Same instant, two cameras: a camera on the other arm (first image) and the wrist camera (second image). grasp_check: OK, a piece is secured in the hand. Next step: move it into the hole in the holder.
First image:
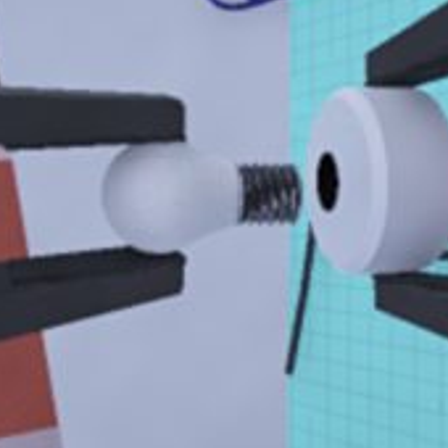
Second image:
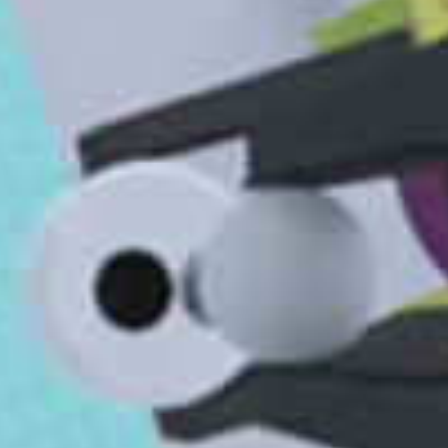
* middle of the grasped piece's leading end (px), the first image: [294, 194]
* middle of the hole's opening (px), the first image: [327, 181]
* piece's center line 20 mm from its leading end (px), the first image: [189, 194]
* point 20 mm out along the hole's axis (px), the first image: [232, 184]
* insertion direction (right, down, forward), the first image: [0.97, -0.03, 0.24]
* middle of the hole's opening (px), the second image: [134, 290]
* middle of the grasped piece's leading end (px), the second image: [215, 287]
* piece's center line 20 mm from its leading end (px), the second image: [270, 278]
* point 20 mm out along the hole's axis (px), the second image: [181, 284]
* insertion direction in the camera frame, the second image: [-0.23, 0.05, 0.97]
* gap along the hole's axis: 10.0 mm
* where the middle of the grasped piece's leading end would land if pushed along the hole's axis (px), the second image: [190, 290]
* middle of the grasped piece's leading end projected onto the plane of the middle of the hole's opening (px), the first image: [344, 192]
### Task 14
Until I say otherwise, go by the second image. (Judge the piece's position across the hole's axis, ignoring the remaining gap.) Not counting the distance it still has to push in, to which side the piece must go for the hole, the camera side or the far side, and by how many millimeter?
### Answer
To the camera side, 8.7 mm.
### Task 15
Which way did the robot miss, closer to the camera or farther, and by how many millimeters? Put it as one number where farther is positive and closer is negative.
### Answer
+8.7 mm
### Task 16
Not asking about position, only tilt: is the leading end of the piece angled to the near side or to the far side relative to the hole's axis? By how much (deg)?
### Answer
2.6° to the far side
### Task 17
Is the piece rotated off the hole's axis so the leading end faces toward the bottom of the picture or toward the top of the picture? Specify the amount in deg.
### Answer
1.0° down
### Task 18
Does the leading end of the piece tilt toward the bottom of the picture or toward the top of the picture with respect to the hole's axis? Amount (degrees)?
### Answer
1.0° down
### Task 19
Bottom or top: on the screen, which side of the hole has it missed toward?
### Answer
bottom
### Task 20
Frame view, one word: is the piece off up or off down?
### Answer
down
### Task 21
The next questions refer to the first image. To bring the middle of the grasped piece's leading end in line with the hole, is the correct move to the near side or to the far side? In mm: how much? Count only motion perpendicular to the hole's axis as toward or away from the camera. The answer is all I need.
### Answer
8.5 mm to the far side
